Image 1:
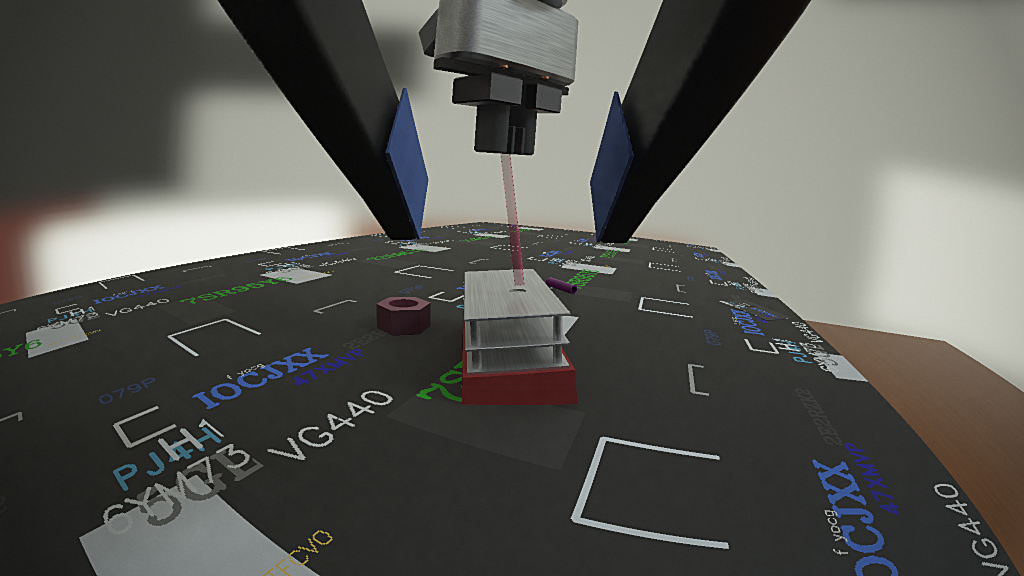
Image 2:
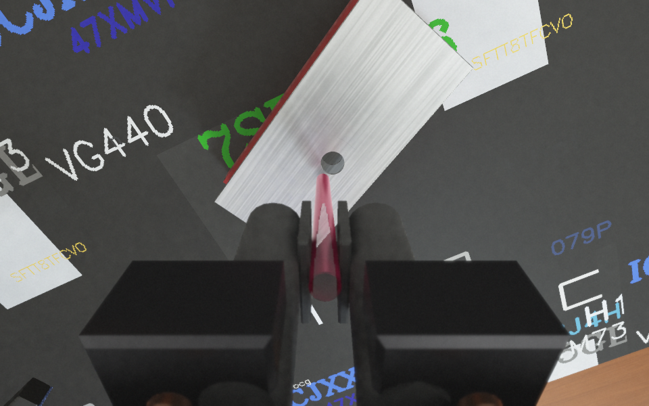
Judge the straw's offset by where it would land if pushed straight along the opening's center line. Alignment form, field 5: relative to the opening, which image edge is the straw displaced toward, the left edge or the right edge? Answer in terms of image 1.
Right edge

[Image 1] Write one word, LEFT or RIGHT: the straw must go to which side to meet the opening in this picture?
LEFT

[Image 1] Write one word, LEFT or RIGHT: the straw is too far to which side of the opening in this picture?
RIGHT

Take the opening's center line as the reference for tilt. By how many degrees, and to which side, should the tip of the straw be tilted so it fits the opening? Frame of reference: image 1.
5° to the left

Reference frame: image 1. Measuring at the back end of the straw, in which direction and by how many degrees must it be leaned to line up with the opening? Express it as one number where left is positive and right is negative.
-5°

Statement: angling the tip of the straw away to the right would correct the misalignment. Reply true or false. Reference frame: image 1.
false

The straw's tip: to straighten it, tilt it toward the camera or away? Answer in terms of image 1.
Away, by 5°.

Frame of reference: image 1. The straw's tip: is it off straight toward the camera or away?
Toward, by 5°.

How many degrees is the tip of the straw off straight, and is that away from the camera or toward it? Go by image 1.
5°, toward the camera

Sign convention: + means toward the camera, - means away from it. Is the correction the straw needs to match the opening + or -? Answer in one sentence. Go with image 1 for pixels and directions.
The correction is -.
